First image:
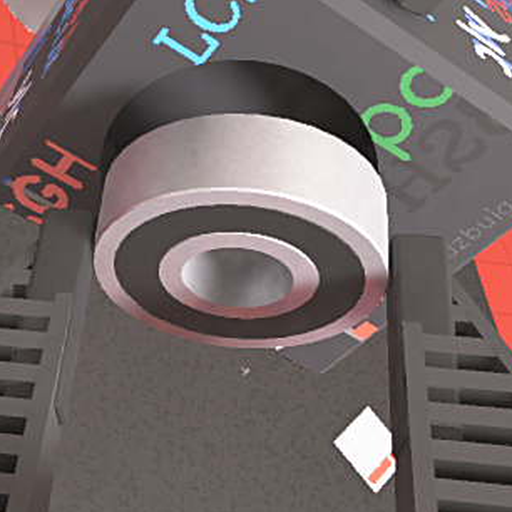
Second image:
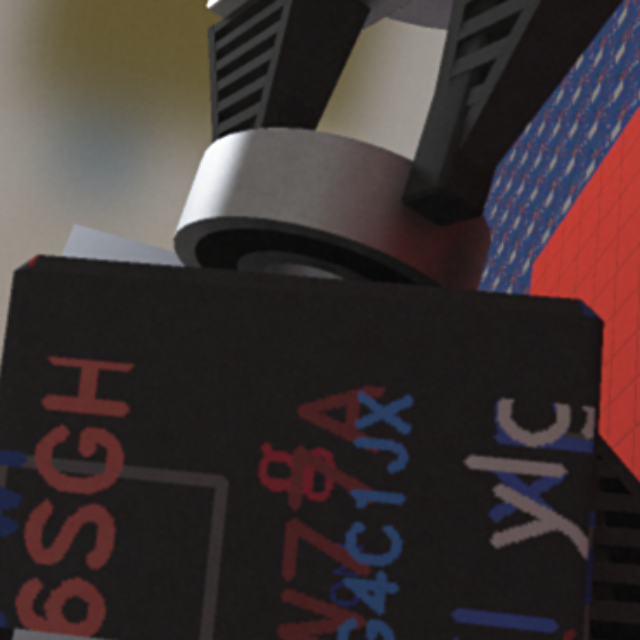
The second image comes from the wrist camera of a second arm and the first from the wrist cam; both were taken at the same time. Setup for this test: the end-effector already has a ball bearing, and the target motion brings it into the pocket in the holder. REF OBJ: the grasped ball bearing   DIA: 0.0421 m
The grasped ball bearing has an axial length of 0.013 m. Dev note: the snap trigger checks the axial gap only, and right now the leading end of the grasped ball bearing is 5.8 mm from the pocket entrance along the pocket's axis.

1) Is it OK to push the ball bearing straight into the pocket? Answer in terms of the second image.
Not yet. Tilt the ball bearing's tail end 12 deg left and 7 deg towards the camera, pivoting on its leading end. Move the ball bearing 1.4 mm towards the camera. Then push it straight in.

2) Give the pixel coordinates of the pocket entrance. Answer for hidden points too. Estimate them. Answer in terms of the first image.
[236, 178]

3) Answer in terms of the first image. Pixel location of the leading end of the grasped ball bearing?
[242, 207]

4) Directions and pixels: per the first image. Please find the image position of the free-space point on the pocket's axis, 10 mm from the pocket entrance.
[234, 221]

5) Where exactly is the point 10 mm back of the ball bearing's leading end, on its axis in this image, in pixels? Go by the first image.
[238, 262]

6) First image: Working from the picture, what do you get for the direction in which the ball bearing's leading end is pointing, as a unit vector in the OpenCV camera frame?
[0.13, -0.80, 0.58]

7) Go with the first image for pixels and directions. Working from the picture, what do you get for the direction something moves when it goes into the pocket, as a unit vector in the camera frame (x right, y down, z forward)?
[0.11, -0.64, 0.76]

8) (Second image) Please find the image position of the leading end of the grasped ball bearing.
[316, 289]

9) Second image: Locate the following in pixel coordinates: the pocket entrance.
[312, 329]

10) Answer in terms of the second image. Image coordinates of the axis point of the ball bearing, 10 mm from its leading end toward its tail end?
[337, 225]

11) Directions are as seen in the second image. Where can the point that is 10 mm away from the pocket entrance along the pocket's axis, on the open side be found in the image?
[318, 258]

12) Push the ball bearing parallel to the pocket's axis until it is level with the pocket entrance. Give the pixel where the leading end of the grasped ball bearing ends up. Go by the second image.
[312, 330]

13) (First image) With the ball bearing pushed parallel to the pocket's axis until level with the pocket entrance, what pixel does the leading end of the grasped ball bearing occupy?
[243, 183]
